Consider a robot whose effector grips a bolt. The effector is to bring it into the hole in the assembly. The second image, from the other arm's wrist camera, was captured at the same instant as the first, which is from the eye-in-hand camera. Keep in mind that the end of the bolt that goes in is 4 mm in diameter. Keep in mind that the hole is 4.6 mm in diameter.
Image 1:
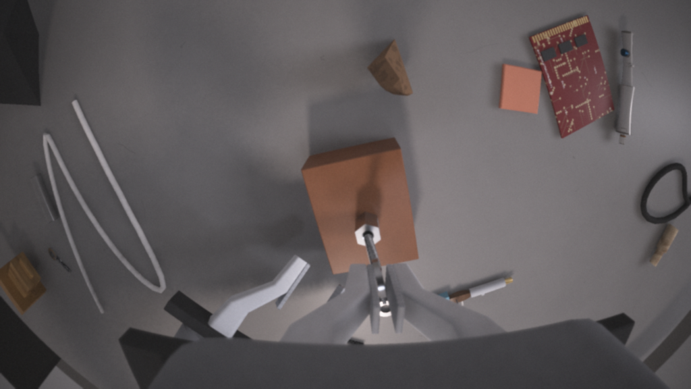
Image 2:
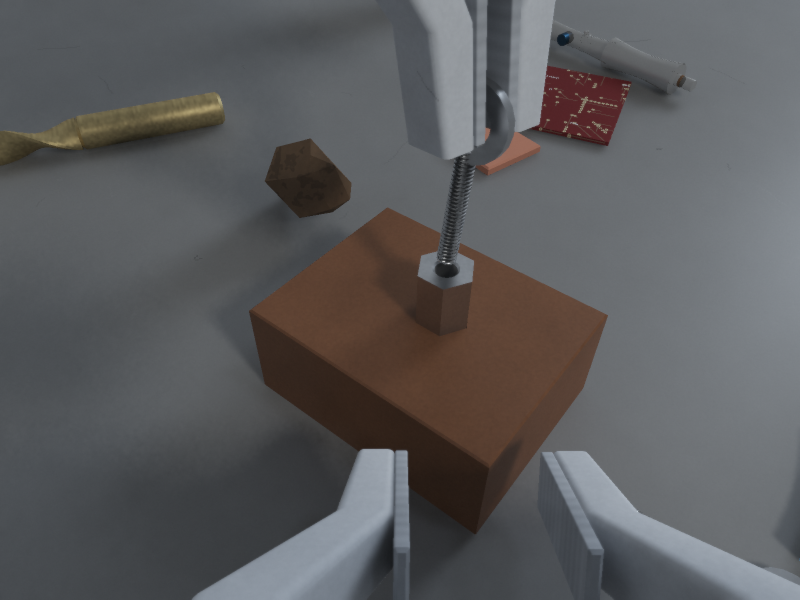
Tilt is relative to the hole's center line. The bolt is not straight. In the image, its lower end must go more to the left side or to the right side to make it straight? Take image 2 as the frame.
right
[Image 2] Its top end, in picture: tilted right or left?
right
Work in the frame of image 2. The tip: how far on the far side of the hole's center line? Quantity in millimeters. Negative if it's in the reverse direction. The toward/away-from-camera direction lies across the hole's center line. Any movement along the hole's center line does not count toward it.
0.1
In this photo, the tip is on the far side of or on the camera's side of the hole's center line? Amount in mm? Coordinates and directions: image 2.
0.1 mm to the far side
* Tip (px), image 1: (368, 238)
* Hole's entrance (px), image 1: (367, 235)
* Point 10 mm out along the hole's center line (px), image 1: (368, 247)
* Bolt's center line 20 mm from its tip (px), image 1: (375, 263)
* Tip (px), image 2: (446, 259)
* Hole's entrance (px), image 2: (446, 268)
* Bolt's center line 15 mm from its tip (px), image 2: (459, 193)
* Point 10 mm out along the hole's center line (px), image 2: (449, 228)
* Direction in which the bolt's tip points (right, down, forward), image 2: [-0.11, 0.75, 0.65]
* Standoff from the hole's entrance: 2.3 mm
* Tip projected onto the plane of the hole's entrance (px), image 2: (445, 267)
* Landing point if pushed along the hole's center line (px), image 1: (368, 235)
